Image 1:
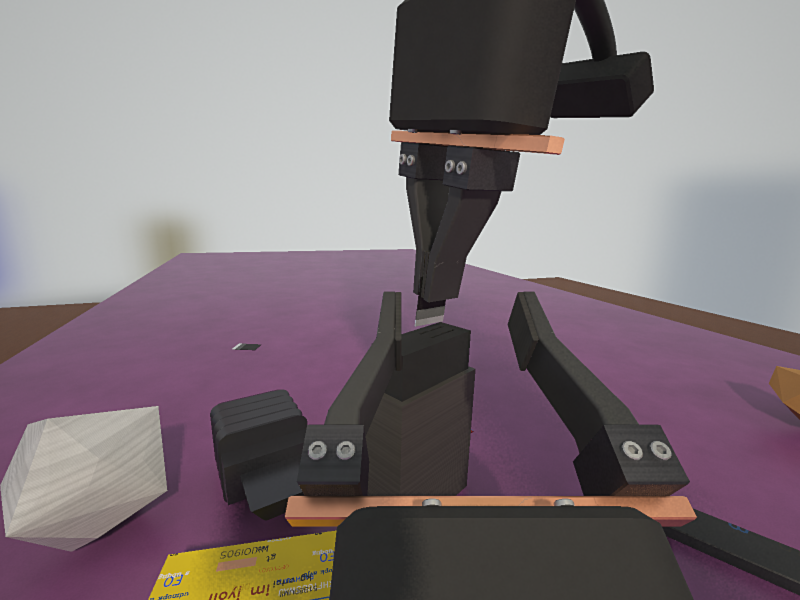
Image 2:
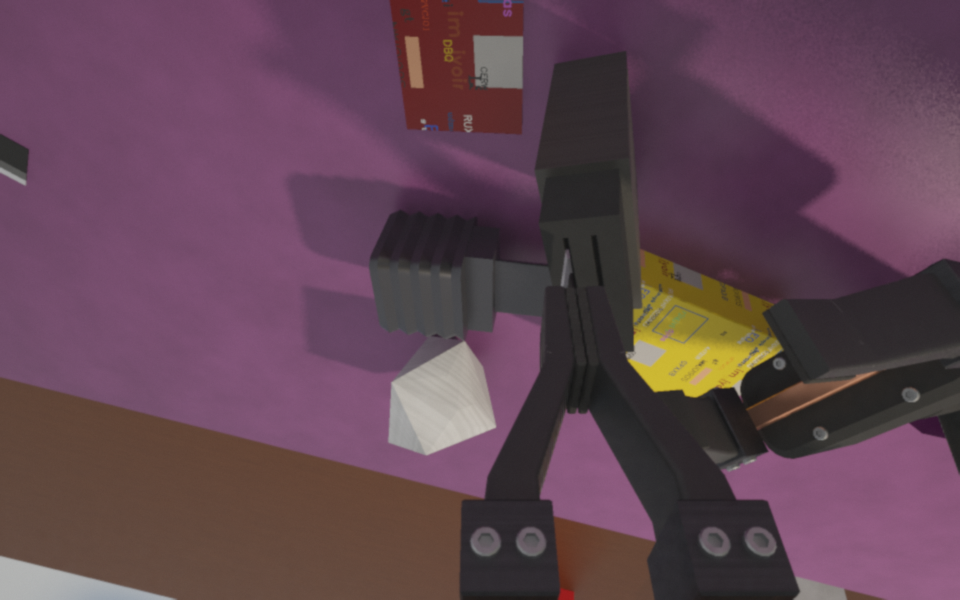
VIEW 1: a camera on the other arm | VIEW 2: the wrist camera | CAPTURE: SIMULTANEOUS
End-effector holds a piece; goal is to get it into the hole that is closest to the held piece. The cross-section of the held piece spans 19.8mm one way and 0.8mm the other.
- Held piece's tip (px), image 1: [429, 323]
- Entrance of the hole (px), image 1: [431, 330]
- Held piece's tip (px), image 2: [563, 274]
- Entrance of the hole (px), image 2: [570, 265]
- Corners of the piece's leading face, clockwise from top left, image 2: [565, 249], [568, 249], [561, 297], [559, 297]
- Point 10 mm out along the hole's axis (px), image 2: [568, 287]
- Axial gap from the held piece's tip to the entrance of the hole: 0.004 m
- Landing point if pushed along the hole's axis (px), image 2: [564, 266]
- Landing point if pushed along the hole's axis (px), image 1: [428, 329]
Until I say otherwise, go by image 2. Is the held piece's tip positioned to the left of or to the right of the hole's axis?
Left
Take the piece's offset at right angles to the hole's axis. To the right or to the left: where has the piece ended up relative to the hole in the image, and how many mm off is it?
To the left, 2 mm
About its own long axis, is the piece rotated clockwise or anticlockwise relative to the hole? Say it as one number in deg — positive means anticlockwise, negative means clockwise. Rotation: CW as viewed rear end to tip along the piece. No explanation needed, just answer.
-14
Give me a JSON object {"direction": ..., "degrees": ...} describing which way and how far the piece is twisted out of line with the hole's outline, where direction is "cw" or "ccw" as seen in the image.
{"direction": "cw", "degrees": 14}
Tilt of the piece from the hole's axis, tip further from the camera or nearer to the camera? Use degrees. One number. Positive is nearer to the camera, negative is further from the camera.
+1
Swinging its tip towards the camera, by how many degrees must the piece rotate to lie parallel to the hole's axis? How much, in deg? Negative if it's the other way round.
-1
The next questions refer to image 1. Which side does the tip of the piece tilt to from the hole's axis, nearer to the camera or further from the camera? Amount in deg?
8° further
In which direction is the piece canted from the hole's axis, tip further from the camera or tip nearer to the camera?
Further
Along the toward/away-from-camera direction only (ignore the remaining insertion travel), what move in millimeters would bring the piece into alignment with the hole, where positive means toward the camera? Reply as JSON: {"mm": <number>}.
{"mm": 1}
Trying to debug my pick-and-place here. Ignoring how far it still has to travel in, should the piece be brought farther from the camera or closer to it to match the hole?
Closer
